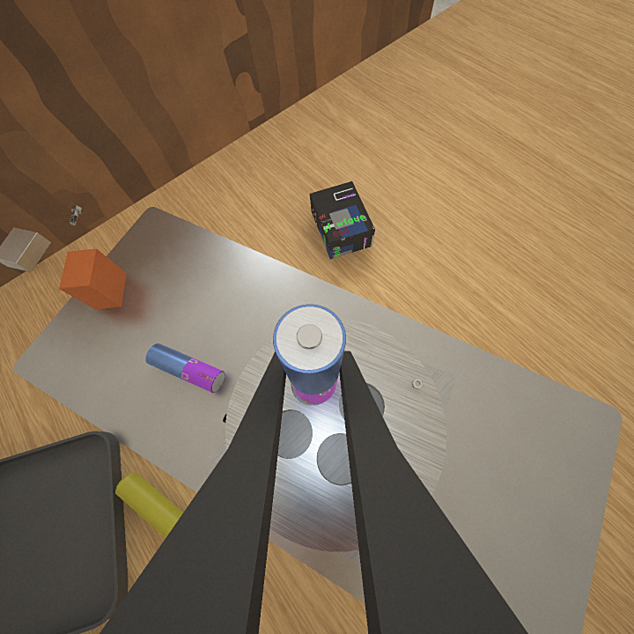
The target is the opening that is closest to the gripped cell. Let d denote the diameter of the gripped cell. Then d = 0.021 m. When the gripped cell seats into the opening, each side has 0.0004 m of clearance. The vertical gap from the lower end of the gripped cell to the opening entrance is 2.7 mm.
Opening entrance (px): (312, 383)
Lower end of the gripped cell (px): (314, 382)
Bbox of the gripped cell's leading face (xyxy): [293, 361, 336, 404]
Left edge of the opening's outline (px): (290, 383)
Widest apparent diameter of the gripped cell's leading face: 43 px
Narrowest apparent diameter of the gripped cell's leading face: 43 px
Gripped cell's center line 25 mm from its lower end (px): (313, 371)
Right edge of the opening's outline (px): (334, 382)
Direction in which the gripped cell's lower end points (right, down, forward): [0.02, 0.37, 0.93]
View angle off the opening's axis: 11 deg
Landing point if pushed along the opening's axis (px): (315, 383)
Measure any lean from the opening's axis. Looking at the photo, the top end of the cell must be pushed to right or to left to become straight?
left
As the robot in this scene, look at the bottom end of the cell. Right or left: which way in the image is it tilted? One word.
left
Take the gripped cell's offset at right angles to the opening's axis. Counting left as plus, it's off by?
-1 mm
